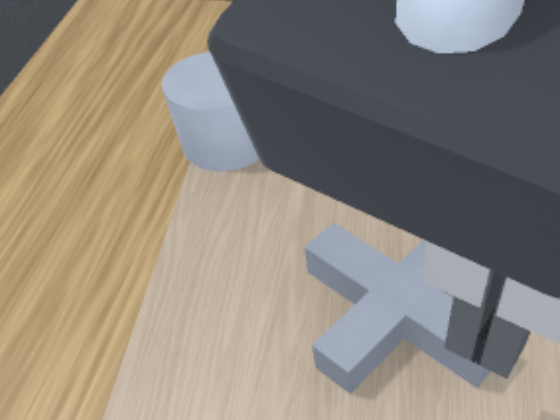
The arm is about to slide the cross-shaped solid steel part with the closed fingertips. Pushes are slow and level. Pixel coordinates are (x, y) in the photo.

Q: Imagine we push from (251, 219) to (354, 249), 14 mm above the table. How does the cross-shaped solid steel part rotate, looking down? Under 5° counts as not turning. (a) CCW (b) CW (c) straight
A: b
